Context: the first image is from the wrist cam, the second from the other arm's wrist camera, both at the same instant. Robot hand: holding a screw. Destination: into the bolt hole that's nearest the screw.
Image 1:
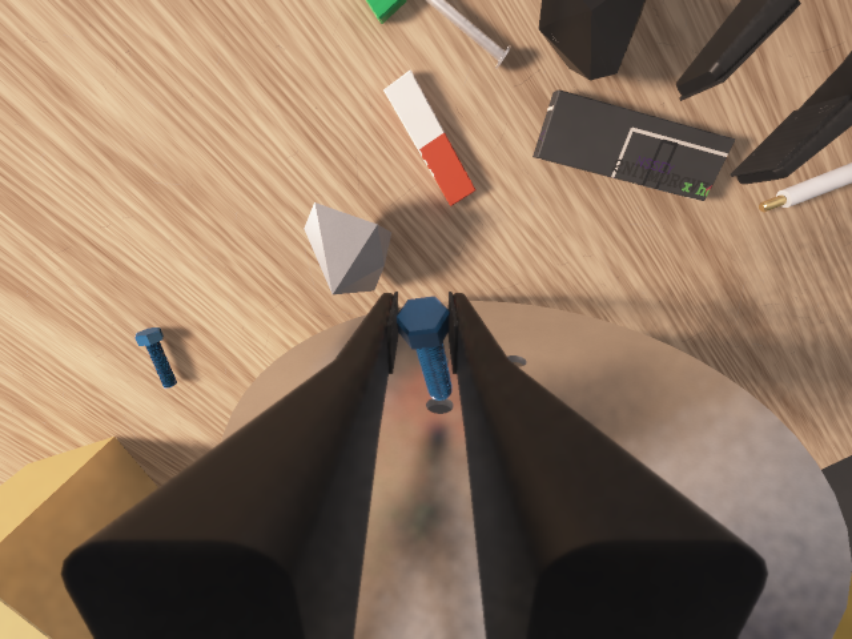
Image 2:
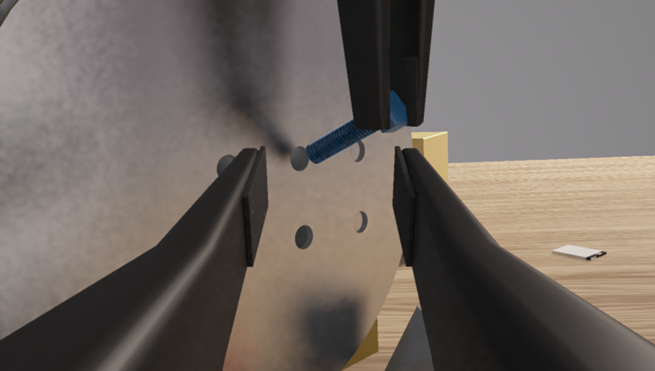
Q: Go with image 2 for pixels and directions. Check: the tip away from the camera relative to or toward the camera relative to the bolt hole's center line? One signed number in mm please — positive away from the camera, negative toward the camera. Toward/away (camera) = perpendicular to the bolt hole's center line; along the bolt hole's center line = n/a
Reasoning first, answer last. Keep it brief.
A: Image 2: tip at (313, 154), bolt hole at (299, 158)
Image 1: tip at (440, 390), bolt hole at (439, 405)
Let g be the gap along the axis, d the offset away from image 2's camera, and s the offset downward in image 2
s ≈ -1.9 mm
In image 2 it looks 4.6 mm out along the axis: 0.67 g + 0.74 d = 4.6
In image 1 it looks 0.1 mm across the axis (right is positive): -1.0 d + 0.1 s = 0.1
Solving: g = 7.2 mm, d = -0.3 mm
Final answer: -0.3

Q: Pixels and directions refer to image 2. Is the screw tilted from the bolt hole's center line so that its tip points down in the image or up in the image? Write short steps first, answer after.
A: Tip at (313, 154)
30 mm back along its center line: (377, 117)
If it were straight, that would be at (376, 157)
The difference has a component of 40.5 px up in the image
At about 3.09 px/mm, that's 40.5 / 3.09 = 13.1 mm
Its rear end leans asin(13.1 / 30) = 26° that way, so its tip points down in the image
Final answer: down

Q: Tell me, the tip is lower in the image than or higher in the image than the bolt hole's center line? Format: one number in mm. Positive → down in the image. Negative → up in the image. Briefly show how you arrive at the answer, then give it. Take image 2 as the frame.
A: Tip at (313, 154), bolt hole at (299, 158)
Gap along the axis ≈ 7.3 mm
Pushed straight in, it lands at (299, 153)
Its miss has a component of 5.1 px up in the image
Scale that way ≈ 2.72 px/mm
Offset = 5.1 / 2.72 = 1.9 mm
Final answer: -1.9

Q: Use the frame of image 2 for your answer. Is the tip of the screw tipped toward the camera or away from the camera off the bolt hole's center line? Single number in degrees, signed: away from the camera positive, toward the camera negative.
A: -6
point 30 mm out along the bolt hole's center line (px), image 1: (441, 324)
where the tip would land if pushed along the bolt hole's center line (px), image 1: (440, 408)
